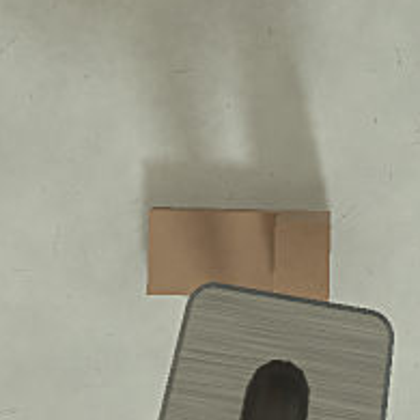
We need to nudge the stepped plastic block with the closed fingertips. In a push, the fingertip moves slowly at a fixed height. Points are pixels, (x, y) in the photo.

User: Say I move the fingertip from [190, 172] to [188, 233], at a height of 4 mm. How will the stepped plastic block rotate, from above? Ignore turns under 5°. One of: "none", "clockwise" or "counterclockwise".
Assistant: counterclockwise
